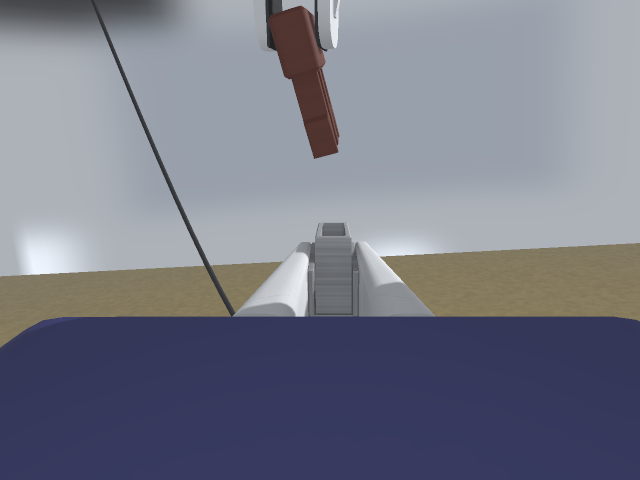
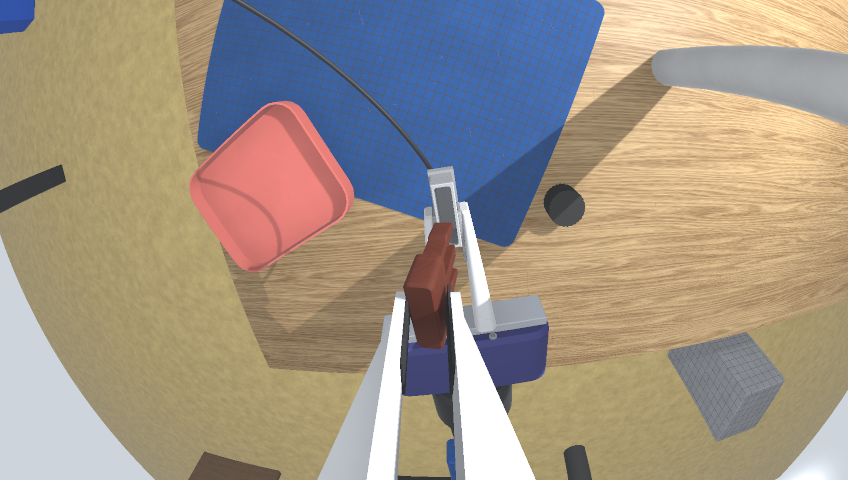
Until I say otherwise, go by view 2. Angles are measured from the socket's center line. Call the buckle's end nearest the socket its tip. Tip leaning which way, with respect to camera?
Toward the camera.
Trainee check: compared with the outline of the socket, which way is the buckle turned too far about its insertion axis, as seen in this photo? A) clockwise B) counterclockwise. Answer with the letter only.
A
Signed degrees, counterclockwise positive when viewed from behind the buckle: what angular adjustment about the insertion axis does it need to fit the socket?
+3
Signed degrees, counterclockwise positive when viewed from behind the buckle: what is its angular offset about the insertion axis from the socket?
-3
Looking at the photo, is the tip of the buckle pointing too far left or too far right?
It's pointing too far right.
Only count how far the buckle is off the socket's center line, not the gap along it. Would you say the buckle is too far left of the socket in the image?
Yes
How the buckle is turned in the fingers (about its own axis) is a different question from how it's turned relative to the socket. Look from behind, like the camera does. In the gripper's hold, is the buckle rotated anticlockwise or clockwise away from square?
It's rotated anticlockwise by 8 degrees.
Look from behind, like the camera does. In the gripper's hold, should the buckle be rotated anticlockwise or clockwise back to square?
It should be rotated clockwise by 8 degrees.
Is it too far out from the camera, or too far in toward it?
Too far out from the camera, 5 mm.
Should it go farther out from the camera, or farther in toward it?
Farther in toward the camera, 5 mm.
